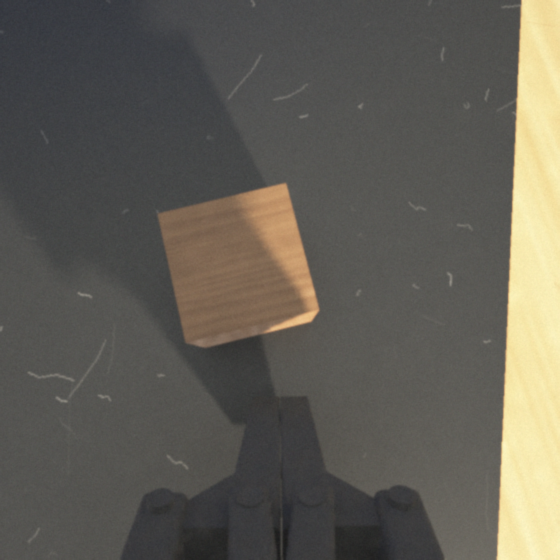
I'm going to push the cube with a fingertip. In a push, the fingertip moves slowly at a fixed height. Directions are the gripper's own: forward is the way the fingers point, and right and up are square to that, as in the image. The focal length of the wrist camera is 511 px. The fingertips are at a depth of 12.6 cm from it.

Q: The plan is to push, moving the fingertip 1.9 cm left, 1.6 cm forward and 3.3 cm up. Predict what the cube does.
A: It slides, and turns clockwise by about 30° (seen from above).

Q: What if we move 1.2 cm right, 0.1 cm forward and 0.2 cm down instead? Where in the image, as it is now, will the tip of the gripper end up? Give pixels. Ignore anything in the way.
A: (327, 439)

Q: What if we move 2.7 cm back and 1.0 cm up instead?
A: (280, 470)

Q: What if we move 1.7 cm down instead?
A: (281, 495)
